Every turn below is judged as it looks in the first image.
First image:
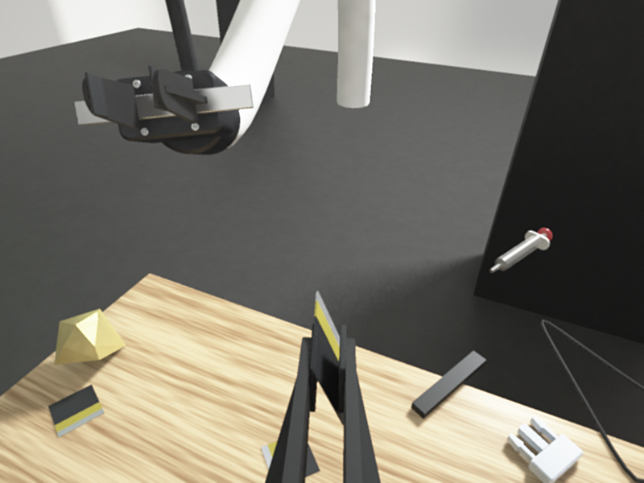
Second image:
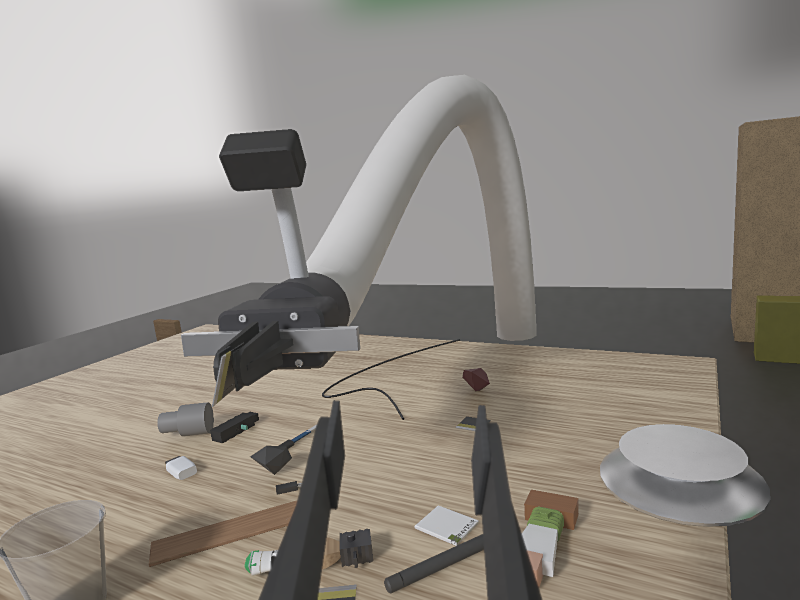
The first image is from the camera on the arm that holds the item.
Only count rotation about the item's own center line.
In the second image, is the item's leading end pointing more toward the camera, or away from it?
toward

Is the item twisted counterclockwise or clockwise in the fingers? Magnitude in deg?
counterclockwise, 18 deg

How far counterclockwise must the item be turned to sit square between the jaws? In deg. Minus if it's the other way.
-18
